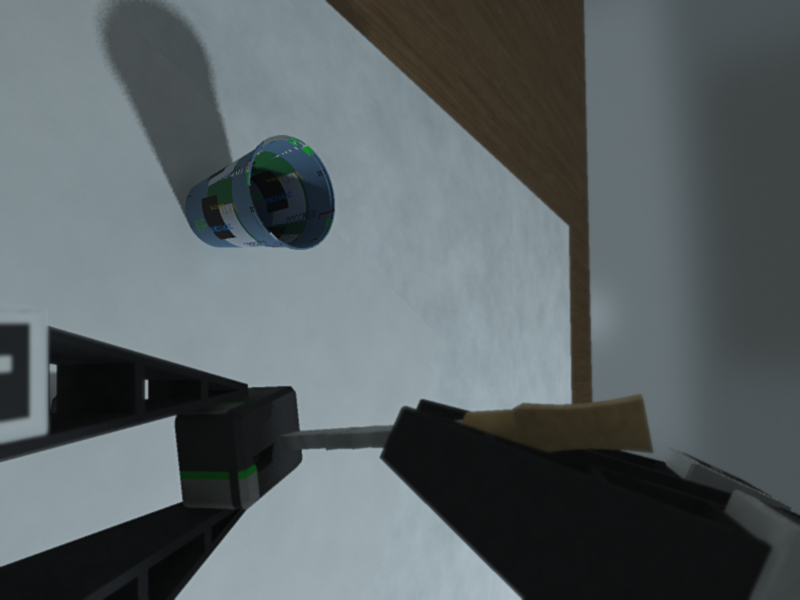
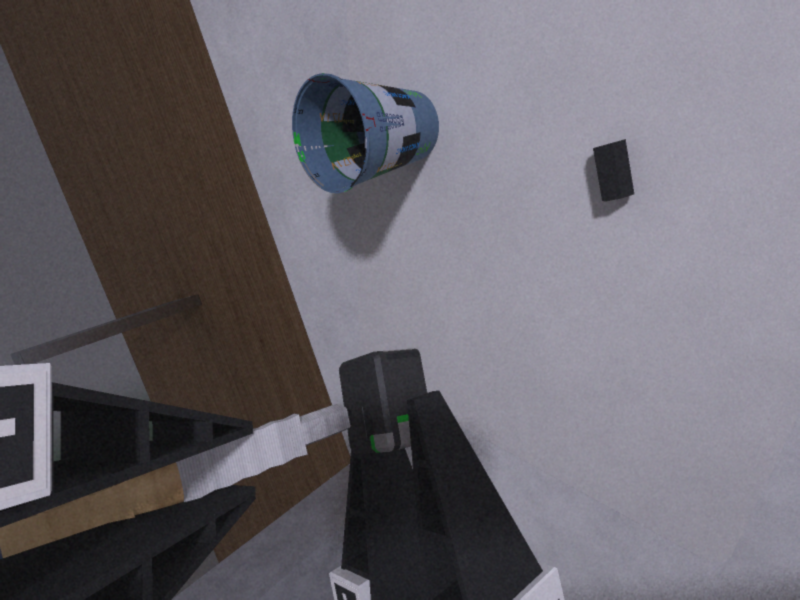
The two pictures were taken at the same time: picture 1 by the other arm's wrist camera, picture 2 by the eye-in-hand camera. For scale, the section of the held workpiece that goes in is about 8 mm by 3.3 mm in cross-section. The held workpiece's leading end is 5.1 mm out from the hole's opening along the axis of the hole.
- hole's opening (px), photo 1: (264, 458)
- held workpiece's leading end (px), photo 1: (288, 440)
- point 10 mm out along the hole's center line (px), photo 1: (304, 458)
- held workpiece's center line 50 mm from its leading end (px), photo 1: (503, 429)
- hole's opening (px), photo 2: (368, 422)
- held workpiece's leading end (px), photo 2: (345, 416)
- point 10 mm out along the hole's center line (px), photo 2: (337, 428)
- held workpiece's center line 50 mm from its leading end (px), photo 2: (147, 491)
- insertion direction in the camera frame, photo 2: [0.78, 0.00, 0.63]
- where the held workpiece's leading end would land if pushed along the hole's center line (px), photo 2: (360, 414)
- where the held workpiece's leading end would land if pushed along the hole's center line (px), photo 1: (269, 440)
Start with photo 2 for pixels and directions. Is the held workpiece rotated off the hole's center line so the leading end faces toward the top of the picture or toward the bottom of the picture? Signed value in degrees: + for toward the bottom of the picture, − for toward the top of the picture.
-9.1
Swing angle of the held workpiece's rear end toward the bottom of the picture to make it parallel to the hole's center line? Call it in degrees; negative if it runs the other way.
-9.1
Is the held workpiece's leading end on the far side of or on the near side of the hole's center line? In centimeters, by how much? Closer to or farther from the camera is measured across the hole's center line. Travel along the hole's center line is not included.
far side, 0.31 cm
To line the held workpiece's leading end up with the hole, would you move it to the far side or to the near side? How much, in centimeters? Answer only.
near side, 0.31 cm
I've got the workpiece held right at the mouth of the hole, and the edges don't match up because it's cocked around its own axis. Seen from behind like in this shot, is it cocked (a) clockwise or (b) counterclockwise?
a
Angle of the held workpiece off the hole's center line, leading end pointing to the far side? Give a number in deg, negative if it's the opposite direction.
-5.5
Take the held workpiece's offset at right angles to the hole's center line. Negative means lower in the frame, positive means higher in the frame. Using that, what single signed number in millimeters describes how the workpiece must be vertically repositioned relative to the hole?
-2.6 mm
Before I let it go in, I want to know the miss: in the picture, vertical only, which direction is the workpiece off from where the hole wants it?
Up
